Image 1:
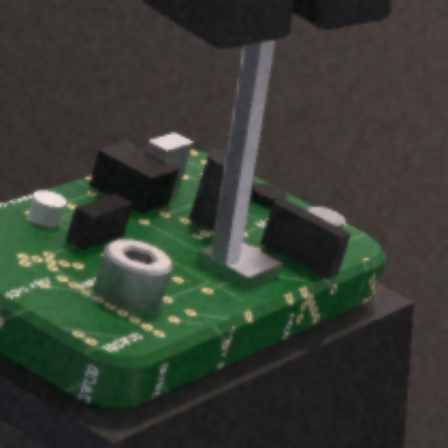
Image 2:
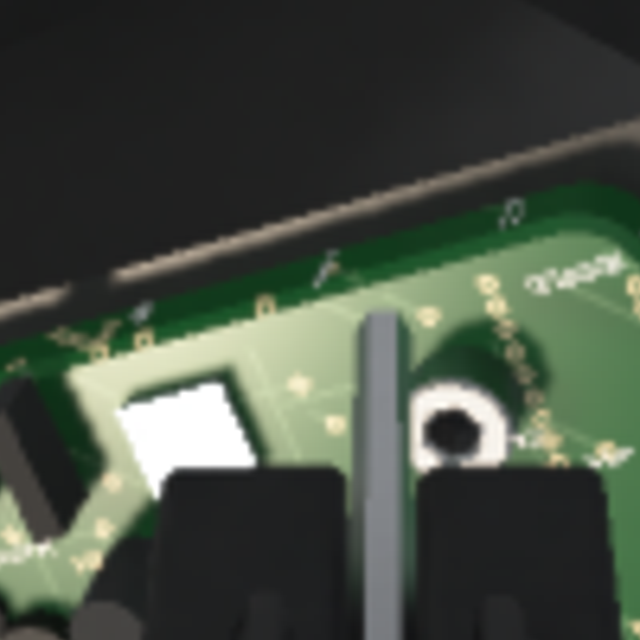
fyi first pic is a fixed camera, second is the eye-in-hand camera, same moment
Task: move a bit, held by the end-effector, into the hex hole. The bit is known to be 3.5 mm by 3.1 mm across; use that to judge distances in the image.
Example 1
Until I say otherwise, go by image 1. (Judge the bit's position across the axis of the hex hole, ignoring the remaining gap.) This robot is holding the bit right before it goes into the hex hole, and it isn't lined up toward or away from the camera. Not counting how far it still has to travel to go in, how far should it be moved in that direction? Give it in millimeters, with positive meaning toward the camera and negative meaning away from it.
-5 mm

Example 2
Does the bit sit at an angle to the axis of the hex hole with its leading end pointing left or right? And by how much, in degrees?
Right, 7 degrees

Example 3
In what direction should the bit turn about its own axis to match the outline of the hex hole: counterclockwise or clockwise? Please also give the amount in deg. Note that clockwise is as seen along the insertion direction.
Unclear from this view: probably between 5 degrees clockwise and 27 degrees counterclockwise. A closer look or another angle would help.

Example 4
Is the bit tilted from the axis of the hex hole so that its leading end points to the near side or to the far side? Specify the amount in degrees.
Far side, 9 degrees

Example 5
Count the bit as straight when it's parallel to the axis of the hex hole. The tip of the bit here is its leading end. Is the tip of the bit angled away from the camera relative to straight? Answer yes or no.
yes

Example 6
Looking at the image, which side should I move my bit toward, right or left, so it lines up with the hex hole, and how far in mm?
Left, 9 mm

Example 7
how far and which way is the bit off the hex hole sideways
9 mm right
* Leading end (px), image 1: (224, 258)
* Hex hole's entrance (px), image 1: (139, 254)
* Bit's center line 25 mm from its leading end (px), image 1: (256, 62)
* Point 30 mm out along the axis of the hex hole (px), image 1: (211, 14)
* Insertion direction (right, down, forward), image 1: [-0.27, 0.90, 0.34]
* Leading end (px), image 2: (383, 330)
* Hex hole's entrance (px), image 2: (453, 435)
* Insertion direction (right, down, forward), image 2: [0.21, -0.49, 0.85]
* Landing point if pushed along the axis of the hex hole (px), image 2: (397, 297)
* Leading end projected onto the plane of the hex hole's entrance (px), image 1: (213, 295)

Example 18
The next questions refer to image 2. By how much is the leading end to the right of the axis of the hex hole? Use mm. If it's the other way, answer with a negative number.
-7

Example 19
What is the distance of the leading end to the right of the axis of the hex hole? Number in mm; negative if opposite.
-7
